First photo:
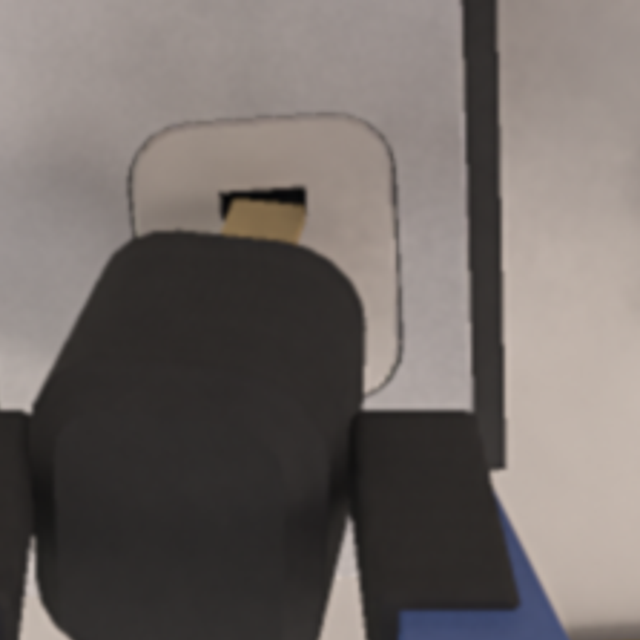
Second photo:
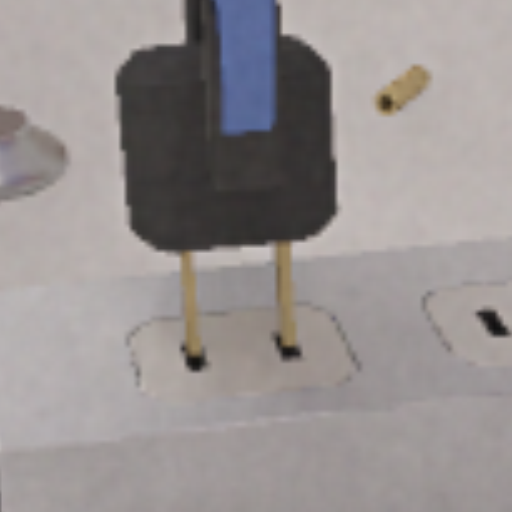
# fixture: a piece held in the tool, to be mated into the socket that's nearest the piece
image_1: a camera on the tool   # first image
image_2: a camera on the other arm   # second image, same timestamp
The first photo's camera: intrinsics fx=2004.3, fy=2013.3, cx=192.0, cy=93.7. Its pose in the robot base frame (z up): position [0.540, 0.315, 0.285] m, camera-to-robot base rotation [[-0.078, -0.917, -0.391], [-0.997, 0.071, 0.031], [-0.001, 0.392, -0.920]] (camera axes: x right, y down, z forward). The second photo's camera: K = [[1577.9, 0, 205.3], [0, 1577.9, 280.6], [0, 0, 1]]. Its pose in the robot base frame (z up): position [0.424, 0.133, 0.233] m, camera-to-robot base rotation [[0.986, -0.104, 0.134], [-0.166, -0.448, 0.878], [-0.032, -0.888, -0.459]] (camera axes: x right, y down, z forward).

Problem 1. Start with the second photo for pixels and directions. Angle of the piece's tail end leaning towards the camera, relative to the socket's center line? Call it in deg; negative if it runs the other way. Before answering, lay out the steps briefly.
Leading end at [240, 345]
10 mm back along its center line: [235, 273]
If it were straight, that would be at [239, 279]
The difference has a component of 7.3 px away from the camera
At about 3.47 px/mm, that's 7.3 / 3.47 = 2.1 mm
Its tail end leans asin(2.1 / 10) = 12° that way, so its leading end points towards the camera
Answer: -12
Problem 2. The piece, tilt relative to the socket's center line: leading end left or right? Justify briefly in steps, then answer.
Leading end at [240, 345]
10 mm back along its center line: [235, 273]
If it were straight, that would be at [239, 279]
The difference has a component of 3.5 px left
At about 7.59 px/mm, that's 3.5 / 7.59 = 0.5 mm
Its tail end leans asin(0.5 / 10) = 3° that way, so its leading end points right
Answer: Right
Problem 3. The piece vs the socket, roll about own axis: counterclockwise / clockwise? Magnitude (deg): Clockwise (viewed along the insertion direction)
4° clockwise
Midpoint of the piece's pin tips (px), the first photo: [269, 272]
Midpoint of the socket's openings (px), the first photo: [267, 267]
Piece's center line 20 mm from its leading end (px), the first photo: [224, 395]
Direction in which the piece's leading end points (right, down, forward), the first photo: [0.21, -0.41, 0.89]
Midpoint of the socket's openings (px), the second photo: [240, 350]
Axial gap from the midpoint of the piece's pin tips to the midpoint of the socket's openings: 0.9 mm
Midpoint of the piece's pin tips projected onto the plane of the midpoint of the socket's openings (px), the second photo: [241, 351]
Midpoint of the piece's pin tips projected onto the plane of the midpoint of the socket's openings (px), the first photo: [269, 267]
